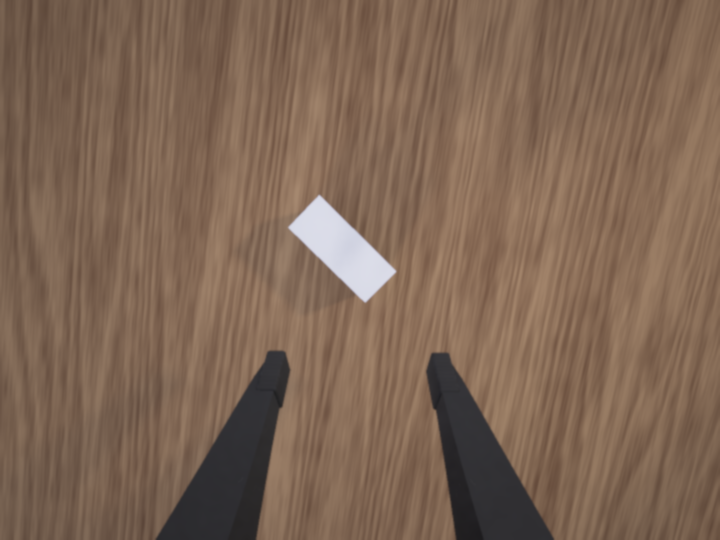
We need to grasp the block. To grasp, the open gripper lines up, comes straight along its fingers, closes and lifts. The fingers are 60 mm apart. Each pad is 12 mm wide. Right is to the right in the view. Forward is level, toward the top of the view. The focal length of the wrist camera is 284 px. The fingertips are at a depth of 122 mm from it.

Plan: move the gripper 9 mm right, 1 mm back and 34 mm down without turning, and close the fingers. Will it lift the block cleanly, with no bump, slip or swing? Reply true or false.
false

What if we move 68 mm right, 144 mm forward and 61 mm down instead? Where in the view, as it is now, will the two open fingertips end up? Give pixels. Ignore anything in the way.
[421, 87] and [521, 88]

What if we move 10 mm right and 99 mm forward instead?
[309, 121] and [459, 123]

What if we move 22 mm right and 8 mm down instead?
[341, 353] and [472, 355]

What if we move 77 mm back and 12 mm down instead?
[297, 502] and [419, 503]
